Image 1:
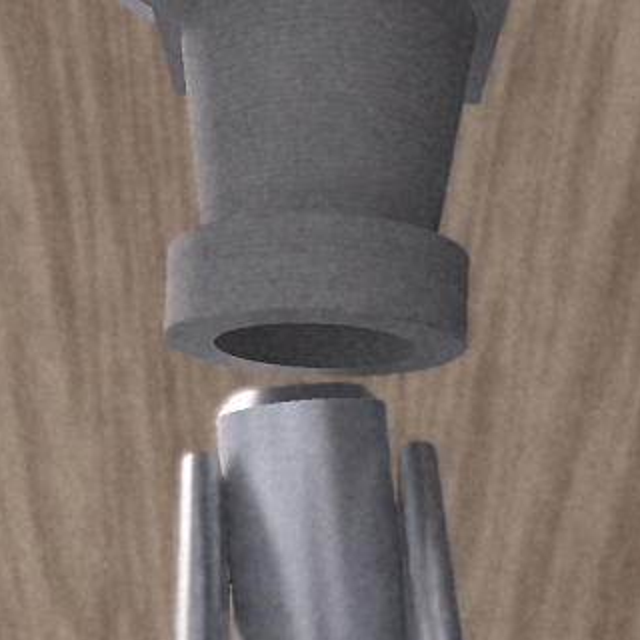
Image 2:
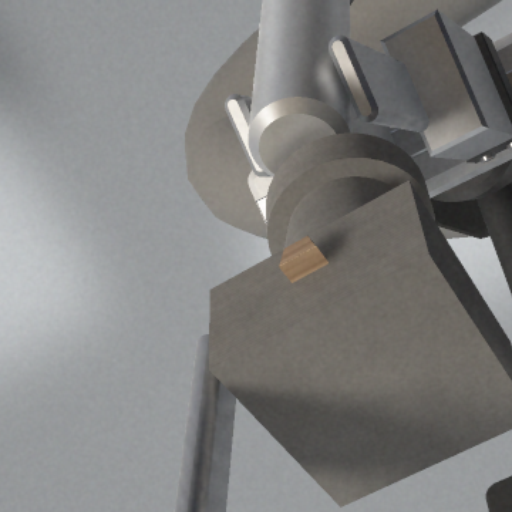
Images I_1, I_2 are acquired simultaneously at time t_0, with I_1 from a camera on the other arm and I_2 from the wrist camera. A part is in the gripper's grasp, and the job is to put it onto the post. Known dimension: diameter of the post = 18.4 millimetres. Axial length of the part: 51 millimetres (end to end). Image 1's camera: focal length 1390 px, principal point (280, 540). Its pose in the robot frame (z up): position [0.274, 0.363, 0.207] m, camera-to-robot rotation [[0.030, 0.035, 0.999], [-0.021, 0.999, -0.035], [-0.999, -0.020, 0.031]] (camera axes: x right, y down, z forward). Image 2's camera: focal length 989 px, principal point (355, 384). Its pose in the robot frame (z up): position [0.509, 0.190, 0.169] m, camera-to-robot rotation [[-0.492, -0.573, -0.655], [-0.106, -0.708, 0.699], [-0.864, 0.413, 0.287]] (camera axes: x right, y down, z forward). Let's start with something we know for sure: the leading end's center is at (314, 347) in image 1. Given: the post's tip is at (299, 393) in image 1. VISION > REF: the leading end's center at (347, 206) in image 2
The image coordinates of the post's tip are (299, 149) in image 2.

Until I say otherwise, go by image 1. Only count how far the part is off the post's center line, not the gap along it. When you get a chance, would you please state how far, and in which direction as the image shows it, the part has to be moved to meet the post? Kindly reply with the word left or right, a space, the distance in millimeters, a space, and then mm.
left 2 mm
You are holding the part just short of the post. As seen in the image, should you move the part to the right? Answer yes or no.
No
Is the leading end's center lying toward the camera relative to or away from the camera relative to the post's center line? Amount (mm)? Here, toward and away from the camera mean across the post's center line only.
13 mm toward
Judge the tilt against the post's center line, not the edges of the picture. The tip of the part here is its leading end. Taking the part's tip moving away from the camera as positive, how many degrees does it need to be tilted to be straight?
3°
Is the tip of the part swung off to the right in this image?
No.
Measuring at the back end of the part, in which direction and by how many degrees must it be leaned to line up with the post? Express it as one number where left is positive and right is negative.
+7°
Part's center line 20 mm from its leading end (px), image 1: (322, 149)
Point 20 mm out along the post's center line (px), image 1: (282, 211)
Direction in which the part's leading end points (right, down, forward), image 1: [-0.04, 1.00, -0.08]
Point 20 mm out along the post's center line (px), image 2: (296, 221)
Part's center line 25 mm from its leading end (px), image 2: (361, 288)
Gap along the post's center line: 3 mm
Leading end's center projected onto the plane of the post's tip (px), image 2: (347, 197)
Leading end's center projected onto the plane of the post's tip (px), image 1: (317, 372)
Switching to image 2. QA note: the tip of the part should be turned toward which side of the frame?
Right
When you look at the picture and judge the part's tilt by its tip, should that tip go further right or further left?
The tip should go further right.
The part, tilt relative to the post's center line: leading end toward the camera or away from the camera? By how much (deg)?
6 degrees away
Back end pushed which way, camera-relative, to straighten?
Away from the camera.
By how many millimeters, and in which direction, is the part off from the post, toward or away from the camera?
10 mm away from the camera
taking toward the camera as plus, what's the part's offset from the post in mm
-10 mm
